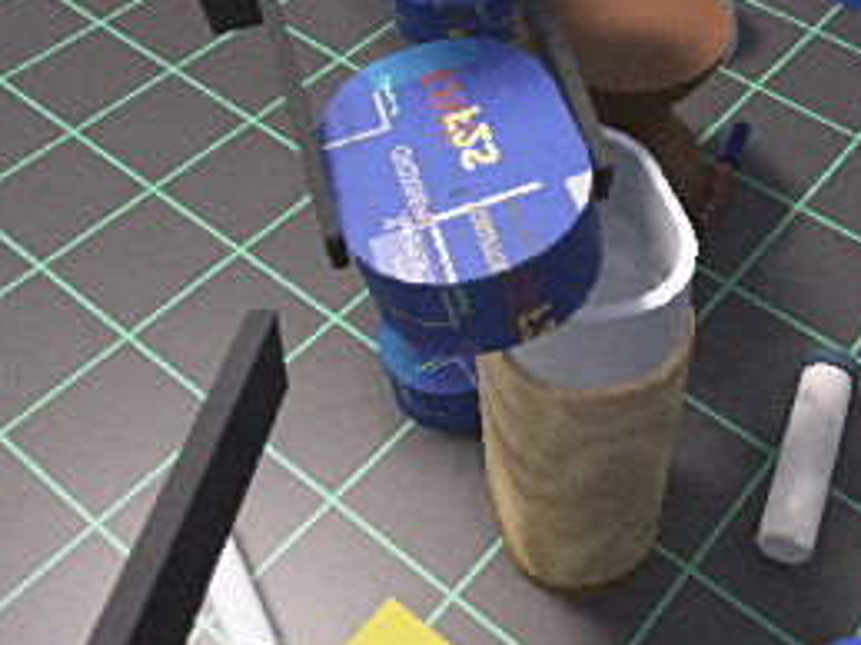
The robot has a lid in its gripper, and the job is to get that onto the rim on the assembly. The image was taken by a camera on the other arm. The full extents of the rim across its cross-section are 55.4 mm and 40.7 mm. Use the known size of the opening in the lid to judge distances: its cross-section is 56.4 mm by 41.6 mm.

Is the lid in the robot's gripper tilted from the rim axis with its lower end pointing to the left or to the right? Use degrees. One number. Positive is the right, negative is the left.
7
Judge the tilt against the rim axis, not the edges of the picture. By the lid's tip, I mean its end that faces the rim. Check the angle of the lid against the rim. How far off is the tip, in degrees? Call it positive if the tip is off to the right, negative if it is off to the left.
+7°
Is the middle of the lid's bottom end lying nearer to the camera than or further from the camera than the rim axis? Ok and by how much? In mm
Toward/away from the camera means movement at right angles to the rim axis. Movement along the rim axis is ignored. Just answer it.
Nearer, 6 mm
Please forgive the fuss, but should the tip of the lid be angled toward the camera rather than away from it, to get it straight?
Yes
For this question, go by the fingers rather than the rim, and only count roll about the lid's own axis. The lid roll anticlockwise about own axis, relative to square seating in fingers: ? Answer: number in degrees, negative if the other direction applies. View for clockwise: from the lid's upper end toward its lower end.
0
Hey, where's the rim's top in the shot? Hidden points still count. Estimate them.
[581, 214]
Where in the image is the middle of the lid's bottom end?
[473, 228]
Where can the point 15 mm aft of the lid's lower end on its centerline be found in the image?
[458, 178]
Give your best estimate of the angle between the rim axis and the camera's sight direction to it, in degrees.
43 degrees
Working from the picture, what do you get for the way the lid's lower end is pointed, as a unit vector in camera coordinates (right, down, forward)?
[0.10, 0.56, 0.82]
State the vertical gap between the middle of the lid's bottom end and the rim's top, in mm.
3 mm
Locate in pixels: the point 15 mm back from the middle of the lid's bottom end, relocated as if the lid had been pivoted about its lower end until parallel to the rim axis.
[469, 175]
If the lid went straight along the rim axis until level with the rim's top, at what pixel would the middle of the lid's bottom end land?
[474, 239]
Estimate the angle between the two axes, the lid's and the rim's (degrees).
8 degrees
